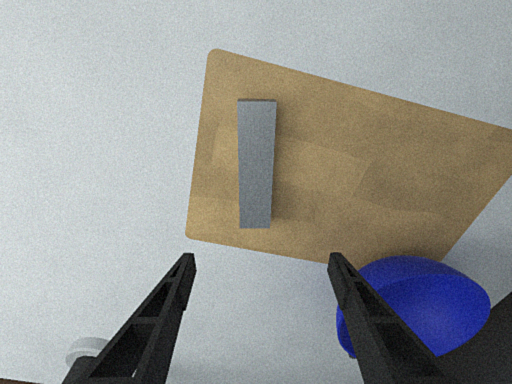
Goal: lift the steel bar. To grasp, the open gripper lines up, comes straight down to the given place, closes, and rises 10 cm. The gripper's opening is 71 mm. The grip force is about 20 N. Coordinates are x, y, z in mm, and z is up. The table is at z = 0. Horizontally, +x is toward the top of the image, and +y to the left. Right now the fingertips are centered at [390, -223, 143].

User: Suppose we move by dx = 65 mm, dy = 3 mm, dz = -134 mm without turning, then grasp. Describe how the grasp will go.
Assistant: It swings in the fingers, since they grip too far from its center of mass.

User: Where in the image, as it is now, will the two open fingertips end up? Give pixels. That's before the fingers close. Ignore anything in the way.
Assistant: [215, 97] and [295, 97]

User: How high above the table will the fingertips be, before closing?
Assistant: 9 mm
